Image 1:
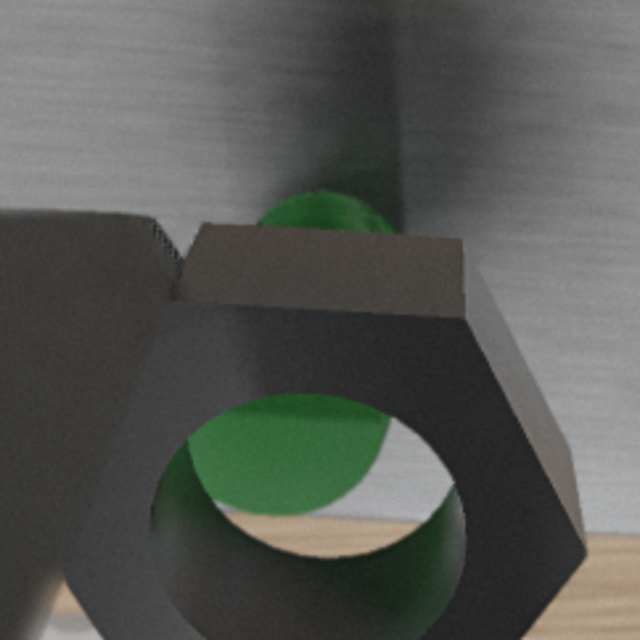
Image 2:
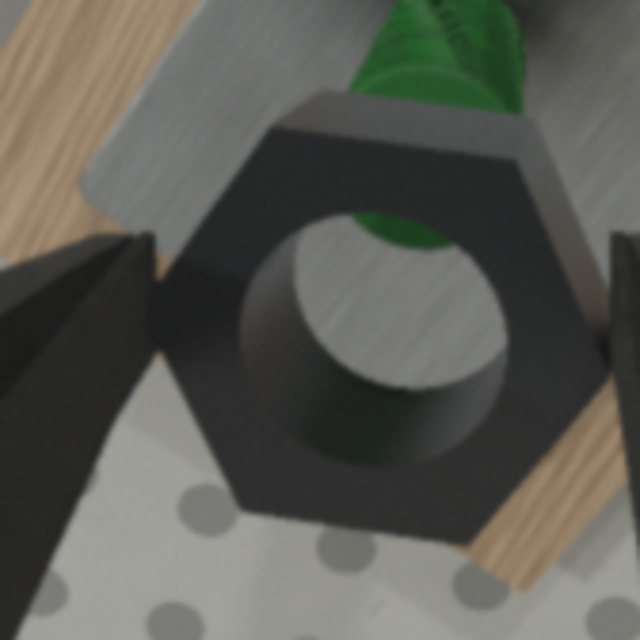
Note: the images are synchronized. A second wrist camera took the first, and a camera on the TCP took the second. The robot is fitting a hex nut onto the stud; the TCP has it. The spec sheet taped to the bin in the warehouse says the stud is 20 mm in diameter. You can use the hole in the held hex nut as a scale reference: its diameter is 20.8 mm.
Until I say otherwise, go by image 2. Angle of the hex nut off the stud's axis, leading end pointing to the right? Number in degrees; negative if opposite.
6
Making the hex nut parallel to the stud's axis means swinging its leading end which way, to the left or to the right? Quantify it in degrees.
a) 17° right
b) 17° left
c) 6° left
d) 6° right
c
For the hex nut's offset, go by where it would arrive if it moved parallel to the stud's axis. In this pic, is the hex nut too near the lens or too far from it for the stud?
Too far
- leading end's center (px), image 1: [325, 434]
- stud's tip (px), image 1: [274, 413]
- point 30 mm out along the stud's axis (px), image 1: [229, 545]
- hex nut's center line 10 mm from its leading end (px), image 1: [315, 492]
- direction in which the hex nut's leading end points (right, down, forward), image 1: [0.00, -0.40, 0.92]
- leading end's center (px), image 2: [409, 278]
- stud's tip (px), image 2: [423, 161]
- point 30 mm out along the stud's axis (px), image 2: [396, 265]
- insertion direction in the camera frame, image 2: [0.00, -0.30, 0.95]
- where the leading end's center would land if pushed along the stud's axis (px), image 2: [422, 223]
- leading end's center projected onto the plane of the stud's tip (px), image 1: [339, 376]
